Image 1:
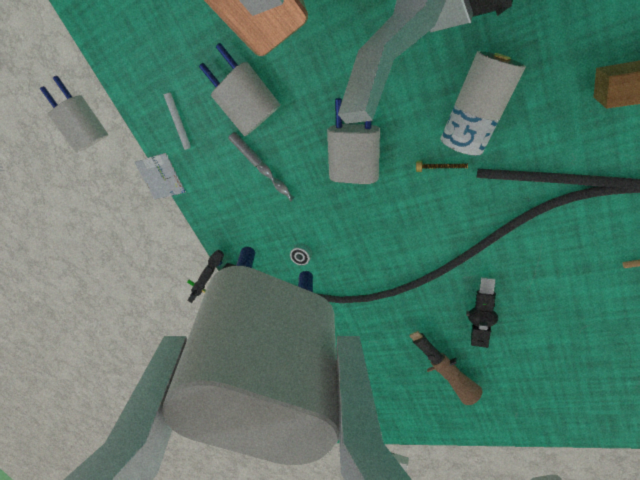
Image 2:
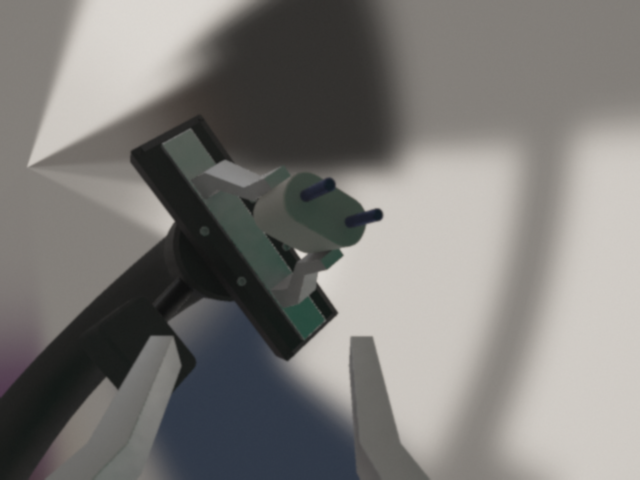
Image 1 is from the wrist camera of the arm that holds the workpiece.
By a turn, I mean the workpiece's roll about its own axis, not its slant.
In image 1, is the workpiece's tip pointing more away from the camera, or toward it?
Away

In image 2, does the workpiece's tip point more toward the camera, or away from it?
Toward

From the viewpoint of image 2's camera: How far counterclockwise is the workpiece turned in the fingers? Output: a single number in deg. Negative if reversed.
+27.6
